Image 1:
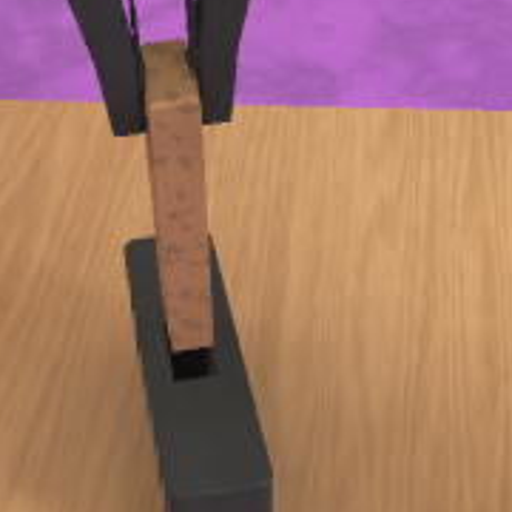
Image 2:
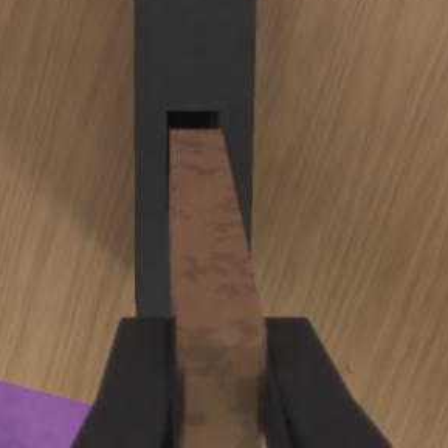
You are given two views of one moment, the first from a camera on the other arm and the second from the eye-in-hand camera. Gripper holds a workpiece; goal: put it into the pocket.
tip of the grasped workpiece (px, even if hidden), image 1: (187, 319)
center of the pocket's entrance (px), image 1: (189, 348)
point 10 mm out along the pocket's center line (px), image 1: (187, 320)
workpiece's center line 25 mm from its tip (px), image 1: (181, 248)
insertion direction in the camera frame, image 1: [0.06, 0.65, 0.75]
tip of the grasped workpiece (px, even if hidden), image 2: (194, 177)
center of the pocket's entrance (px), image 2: (192, 161)
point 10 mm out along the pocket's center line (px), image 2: (194, 175)
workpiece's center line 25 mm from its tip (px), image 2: (200, 231)
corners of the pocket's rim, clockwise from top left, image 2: (166, 111), (219, 111), (217, 210), (166, 210)
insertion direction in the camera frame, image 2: [0.00, -0.18, 0.98]
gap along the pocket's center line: 11 mm
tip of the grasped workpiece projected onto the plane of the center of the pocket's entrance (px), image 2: (192, 163)
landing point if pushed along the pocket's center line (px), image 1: (189, 349)
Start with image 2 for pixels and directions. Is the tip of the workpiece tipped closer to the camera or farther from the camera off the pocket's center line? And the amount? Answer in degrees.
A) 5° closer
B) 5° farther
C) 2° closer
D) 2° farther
A
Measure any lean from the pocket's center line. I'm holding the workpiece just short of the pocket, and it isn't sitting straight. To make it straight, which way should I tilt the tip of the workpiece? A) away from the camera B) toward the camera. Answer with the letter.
A
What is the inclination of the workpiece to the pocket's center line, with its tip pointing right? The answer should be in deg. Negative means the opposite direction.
1
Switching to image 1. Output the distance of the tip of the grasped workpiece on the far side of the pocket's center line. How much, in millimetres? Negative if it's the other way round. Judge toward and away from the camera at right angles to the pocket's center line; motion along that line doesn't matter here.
0
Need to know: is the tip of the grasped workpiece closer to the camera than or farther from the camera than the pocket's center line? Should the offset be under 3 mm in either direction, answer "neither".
neither
